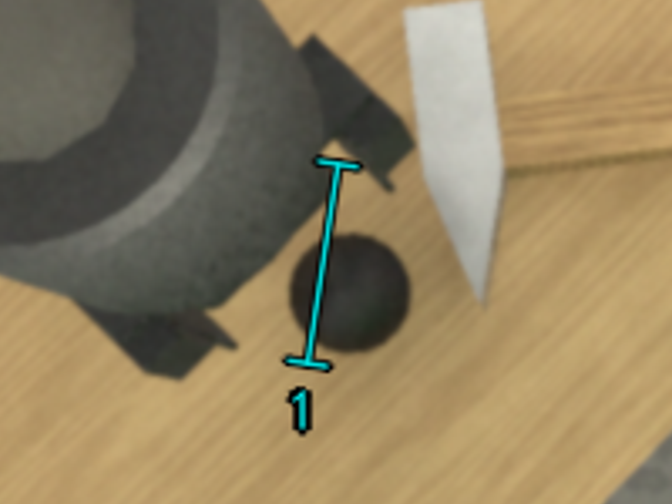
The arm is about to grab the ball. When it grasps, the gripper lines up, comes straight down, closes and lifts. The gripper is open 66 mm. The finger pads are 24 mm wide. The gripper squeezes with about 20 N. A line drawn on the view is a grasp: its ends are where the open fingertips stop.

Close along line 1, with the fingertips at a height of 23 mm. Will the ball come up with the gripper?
Yes.
